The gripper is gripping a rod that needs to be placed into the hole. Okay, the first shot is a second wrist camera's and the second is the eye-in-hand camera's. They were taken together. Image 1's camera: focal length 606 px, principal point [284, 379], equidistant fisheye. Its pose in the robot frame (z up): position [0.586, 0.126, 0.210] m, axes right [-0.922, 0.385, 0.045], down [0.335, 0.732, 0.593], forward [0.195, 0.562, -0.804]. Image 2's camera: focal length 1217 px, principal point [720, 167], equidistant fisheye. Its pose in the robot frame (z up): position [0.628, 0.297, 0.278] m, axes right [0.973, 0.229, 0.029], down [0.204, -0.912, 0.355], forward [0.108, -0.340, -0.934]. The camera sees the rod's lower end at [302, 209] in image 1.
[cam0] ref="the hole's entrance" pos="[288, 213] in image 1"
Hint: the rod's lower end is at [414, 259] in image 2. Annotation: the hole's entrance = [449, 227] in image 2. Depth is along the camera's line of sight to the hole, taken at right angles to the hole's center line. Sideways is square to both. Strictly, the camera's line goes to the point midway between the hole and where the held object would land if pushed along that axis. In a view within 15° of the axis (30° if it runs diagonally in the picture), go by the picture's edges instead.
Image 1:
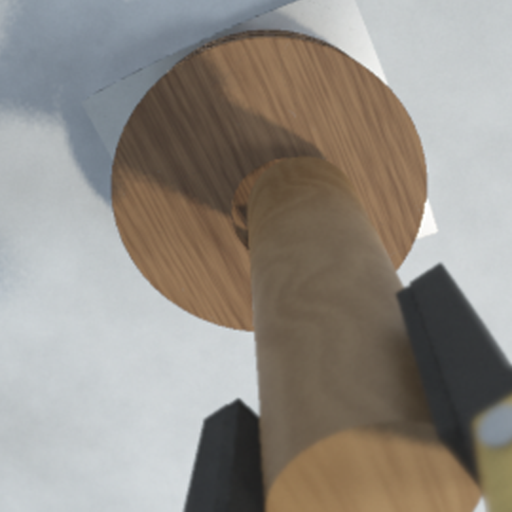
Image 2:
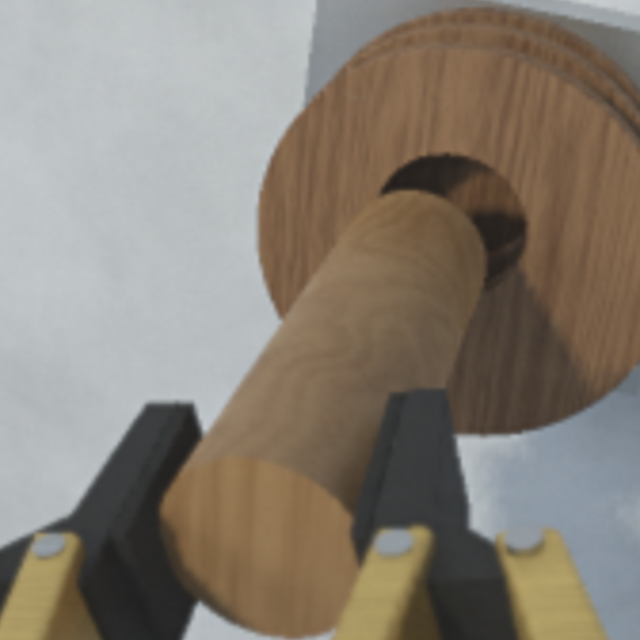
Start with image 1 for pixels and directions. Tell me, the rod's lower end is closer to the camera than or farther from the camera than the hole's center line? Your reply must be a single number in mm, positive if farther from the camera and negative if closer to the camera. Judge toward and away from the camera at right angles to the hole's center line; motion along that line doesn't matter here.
-5
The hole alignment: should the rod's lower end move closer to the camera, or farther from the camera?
farther
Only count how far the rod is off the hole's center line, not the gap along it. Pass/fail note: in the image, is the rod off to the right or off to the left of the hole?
Off to the right
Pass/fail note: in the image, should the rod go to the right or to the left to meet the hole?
To the left
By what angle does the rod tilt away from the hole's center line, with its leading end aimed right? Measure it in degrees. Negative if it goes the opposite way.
-1
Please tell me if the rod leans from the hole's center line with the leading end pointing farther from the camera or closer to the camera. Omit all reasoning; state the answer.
closer
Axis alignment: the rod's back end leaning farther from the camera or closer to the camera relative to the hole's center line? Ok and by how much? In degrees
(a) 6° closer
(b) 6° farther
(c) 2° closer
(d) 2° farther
d
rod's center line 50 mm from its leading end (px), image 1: [328, 304]
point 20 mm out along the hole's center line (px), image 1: [292, 240]
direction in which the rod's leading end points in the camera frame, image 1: [-0.08, -0.62, 0.78]
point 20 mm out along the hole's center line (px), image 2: [432, 267]
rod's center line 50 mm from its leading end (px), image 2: [354, 374]
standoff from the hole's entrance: 11 mm
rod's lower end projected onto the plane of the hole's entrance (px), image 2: [425, 237]
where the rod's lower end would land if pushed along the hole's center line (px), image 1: [299, 195]
